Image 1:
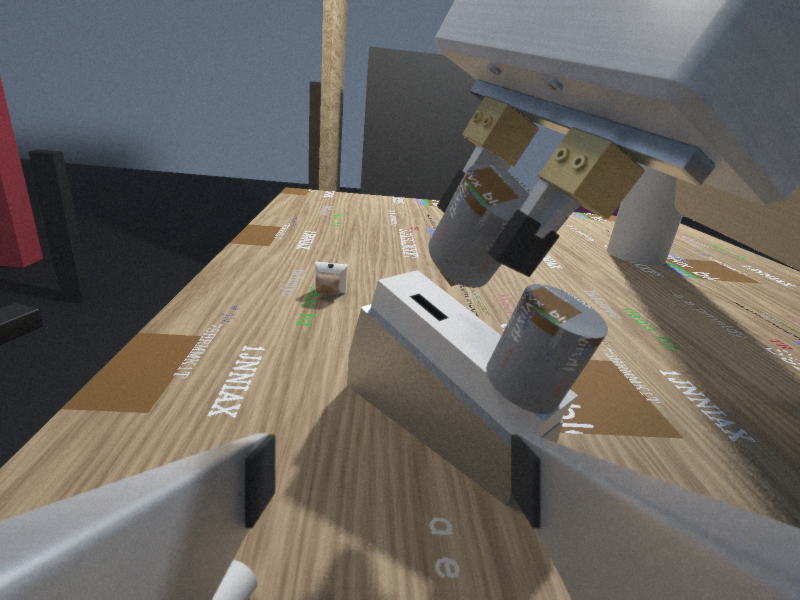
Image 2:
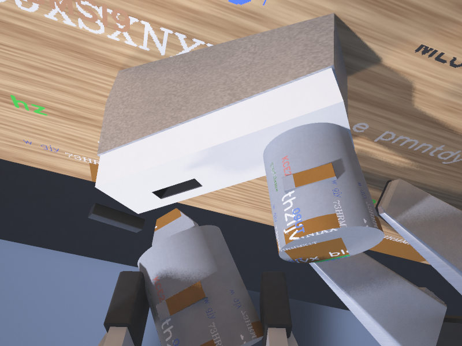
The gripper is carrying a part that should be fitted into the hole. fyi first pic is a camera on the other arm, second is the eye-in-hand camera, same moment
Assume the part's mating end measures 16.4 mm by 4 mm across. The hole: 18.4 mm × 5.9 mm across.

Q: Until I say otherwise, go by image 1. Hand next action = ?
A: Tilt the part's back end 8.3° left and 17.0° away from the camera, pivoting on its tip. Twist it 2.3° counterclockwise, as seen from its back end. Move the part 3.0 mm left and 4.9 mm toward the camera. Then slide it straight in.
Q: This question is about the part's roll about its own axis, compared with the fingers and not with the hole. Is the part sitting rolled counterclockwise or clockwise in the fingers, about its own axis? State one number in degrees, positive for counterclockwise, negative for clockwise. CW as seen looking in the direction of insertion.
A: 20.5
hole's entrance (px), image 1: (428, 306)
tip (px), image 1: (447, 278)
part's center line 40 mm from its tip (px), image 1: (491, 210)
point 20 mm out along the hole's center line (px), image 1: (443, 267)
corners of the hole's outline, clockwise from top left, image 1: (409, 296), (419, 293), (448, 317), (439, 321)
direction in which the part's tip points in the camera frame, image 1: [-0.30, 0.56, 0.77]
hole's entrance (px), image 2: (177, 189)
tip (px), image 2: (167, 214)
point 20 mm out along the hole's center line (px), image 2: (176, 237)
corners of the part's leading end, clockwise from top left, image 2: (156, 219), (176, 208), (178, 209), (159, 220)
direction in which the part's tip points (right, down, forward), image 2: [-0.39, -0.78, 0.48]
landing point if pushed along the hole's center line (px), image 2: (168, 182)
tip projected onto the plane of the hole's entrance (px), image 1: (437, 303)
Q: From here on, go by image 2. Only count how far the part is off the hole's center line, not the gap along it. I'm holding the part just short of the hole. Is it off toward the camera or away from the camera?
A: It's off toward the camera.
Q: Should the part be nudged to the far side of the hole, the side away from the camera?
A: Yes
